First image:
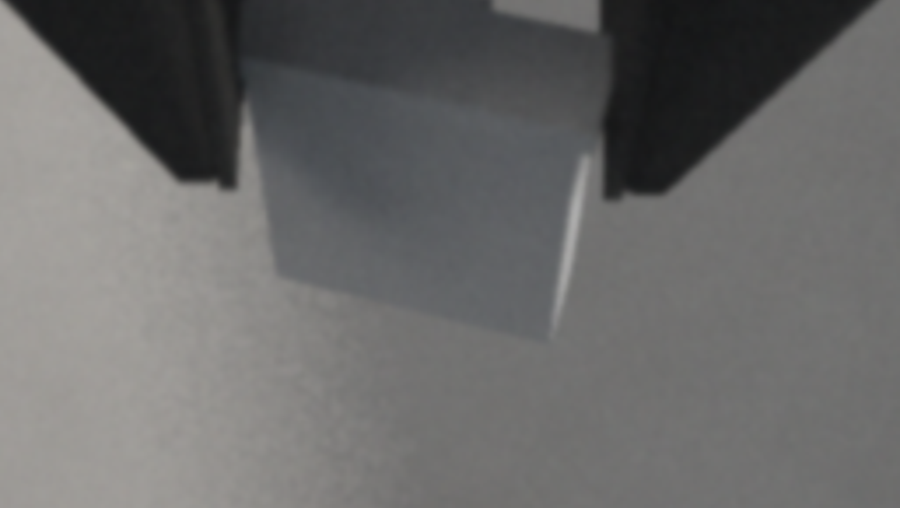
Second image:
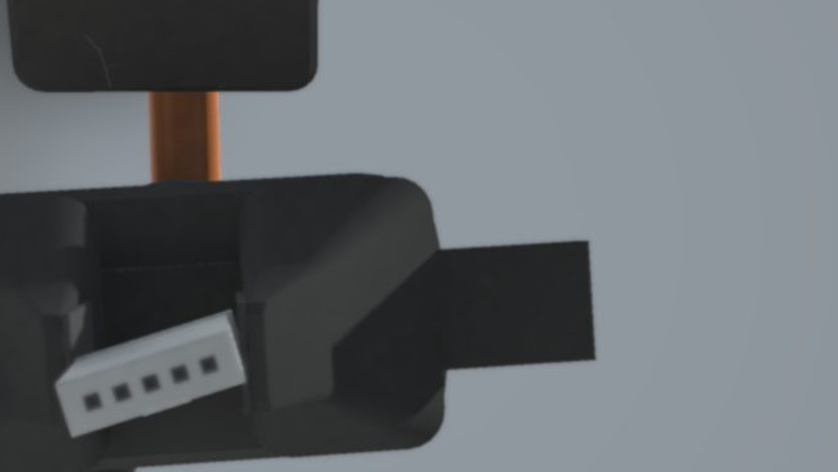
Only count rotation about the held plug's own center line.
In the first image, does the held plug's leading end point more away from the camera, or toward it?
Away
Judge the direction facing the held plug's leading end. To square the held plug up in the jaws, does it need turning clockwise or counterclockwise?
Clockwise
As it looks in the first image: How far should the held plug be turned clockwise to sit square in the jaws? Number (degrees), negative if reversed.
-14
